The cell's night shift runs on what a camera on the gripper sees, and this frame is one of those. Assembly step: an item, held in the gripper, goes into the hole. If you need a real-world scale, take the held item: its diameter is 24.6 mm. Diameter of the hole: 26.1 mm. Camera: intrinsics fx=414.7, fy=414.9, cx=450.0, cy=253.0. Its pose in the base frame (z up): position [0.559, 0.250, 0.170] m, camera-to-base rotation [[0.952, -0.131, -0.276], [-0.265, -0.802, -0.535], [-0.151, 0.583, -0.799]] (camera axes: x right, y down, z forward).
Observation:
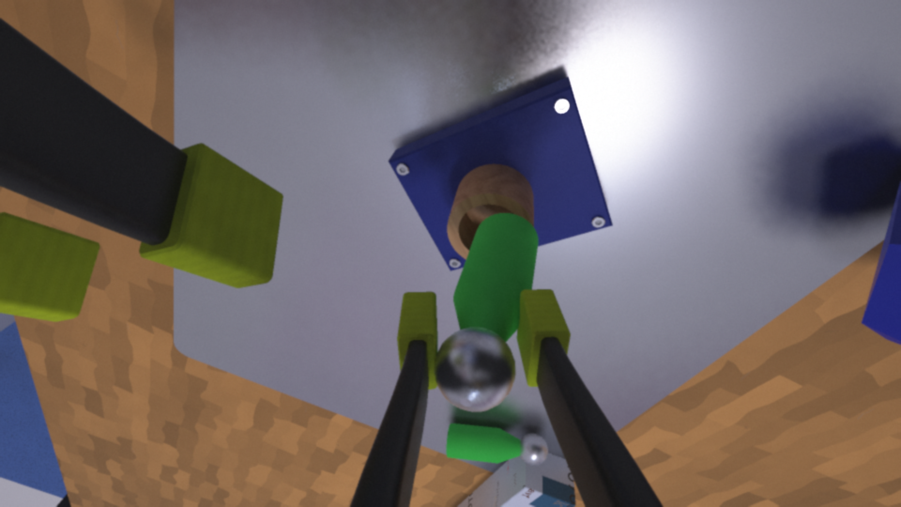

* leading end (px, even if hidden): [506, 239]
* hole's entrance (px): [489, 232]
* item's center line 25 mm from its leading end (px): [497, 278]
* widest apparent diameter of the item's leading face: 60 px
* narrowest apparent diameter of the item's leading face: 49 px
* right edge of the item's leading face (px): [536, 244]
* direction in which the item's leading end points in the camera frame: [0.24, -0.57, 0.79]
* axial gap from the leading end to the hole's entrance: 5.8 mm
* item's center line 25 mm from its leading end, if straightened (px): [503, 279]
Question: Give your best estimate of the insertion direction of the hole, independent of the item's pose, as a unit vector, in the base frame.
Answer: [0.00, 0.00, -1.00]
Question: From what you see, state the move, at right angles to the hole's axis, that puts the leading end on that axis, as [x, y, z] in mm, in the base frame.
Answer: [-7.0, 0.9, 0.0]
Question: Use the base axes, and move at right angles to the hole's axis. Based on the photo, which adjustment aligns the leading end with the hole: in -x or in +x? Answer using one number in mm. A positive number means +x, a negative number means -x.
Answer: -7.0
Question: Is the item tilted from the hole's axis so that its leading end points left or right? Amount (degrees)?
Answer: 5.3° right
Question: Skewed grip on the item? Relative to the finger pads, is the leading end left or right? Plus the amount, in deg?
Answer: 15.1° right
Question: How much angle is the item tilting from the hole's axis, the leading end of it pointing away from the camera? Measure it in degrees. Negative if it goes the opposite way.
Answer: 0.2
